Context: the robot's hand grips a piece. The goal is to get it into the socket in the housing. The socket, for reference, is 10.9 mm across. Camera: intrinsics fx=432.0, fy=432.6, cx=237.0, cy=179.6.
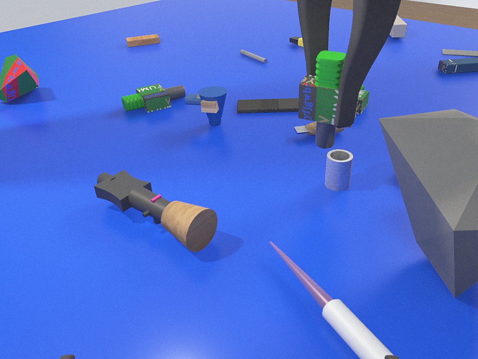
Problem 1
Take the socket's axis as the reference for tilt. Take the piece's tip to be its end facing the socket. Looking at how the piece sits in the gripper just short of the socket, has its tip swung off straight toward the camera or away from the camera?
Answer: Its tip has swung 7° away from the camera.
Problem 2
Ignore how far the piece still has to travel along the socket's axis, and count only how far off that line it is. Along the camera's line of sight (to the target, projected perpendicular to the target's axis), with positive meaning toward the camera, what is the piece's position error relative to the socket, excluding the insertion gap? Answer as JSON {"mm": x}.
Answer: {"mm": -3.1}
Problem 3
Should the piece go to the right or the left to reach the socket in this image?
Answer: The right
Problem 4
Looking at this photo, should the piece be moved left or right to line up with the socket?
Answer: It should be moved right.
